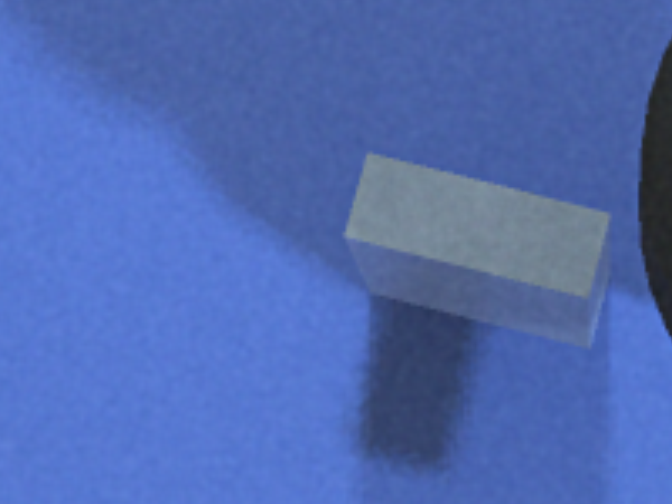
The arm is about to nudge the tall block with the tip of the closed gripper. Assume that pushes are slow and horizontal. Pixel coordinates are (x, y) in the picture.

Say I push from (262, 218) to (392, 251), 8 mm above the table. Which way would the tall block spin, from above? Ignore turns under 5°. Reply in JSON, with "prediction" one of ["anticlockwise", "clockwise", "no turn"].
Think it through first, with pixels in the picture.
In the picture, it goes mostly right.
The center of mass is at (484, 255). Projected to the push's height, it's at (488, 276).
The push's line passes through the center of mass.
Pushing right, through the center of mass, slides it with almost no turn.
Answer: {"prediction": "no turn"}
